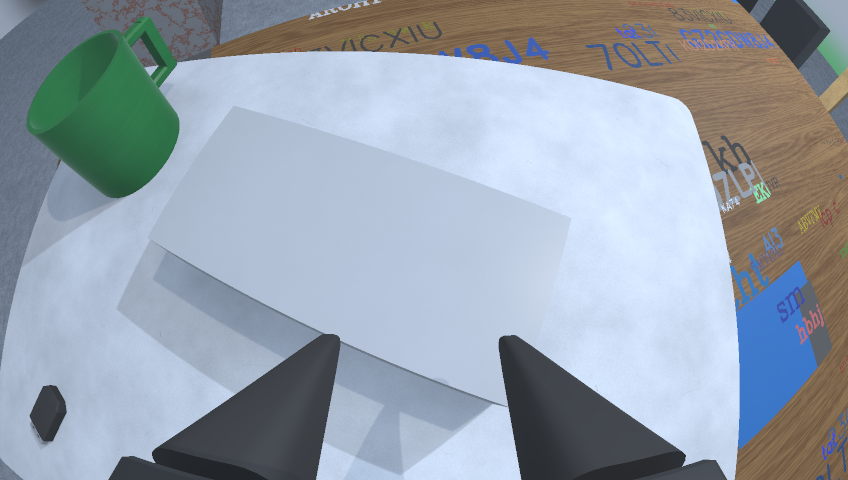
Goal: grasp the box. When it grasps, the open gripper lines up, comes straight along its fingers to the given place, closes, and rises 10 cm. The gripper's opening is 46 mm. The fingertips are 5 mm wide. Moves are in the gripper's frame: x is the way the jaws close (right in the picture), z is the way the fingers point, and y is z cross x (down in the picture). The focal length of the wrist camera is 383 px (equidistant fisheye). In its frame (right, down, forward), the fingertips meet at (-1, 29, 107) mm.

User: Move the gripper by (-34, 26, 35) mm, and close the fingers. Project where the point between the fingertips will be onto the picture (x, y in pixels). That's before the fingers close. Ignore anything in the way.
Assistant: (336, 336)

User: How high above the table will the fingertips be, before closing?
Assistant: 35 mm

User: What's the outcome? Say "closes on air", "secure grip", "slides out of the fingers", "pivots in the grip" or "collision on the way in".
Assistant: collision on the way in

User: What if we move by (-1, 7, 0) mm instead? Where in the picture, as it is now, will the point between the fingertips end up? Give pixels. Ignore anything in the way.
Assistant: (417, 360)

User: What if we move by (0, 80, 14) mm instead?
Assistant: (418, 459)
